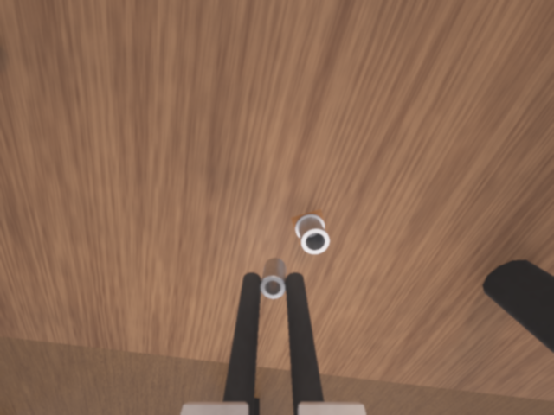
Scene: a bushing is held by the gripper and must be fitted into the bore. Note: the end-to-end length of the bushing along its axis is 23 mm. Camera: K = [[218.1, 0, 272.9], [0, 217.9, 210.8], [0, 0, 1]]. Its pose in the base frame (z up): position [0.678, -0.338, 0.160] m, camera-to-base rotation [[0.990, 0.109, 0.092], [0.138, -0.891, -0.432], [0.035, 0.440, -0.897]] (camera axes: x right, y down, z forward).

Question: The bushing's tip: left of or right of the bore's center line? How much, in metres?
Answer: left, 0.0306 m
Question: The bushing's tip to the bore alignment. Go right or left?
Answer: right
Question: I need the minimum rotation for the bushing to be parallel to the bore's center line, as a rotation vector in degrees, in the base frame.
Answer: [6, 4, 0]
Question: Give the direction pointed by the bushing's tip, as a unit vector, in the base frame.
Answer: [0.13, -0.20, -0.97]
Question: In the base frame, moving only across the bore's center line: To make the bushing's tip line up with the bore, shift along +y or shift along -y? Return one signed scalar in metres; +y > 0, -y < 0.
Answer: 0.0124
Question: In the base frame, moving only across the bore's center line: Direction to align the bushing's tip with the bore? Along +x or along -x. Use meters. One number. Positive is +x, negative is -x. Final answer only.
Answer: 0.0281
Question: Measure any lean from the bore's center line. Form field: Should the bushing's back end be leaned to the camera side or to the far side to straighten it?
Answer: The back end should be leaned 7° to the far side.
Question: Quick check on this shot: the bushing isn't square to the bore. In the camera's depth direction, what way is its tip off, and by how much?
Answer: Away from the camera, 7°
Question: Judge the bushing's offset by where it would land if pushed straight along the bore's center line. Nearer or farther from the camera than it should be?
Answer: farther
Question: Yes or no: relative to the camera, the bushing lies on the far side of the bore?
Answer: Yes
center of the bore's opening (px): [315, 241]
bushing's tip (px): [275, 267]
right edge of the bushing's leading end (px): [285, 266]
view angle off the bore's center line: 29°
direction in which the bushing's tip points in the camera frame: [0.06, -0.23, 0.97]
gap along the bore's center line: 0.0202 m
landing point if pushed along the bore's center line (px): [274, 251]
